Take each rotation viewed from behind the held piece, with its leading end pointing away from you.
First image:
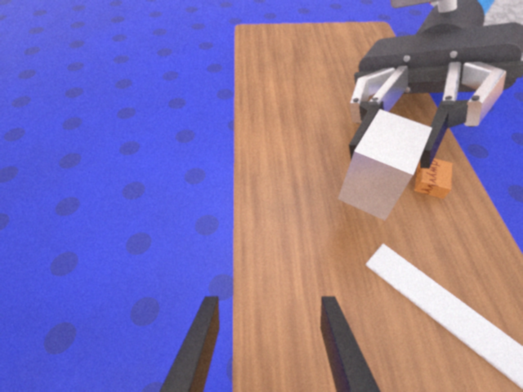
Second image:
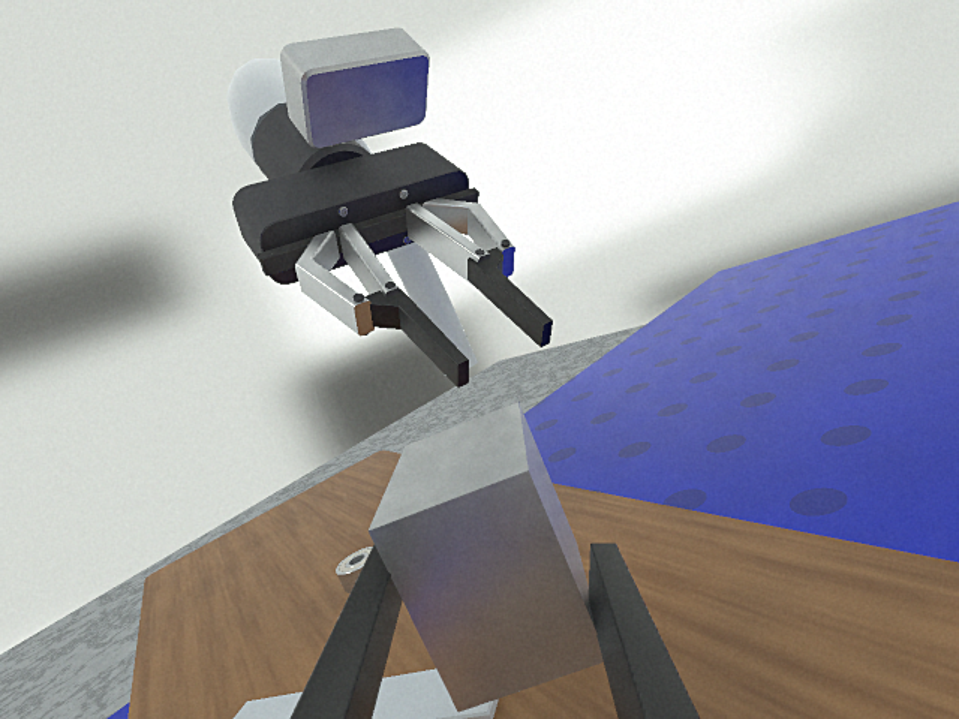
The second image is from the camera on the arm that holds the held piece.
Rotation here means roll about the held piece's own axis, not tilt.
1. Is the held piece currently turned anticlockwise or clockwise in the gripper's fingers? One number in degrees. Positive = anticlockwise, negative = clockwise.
22.1
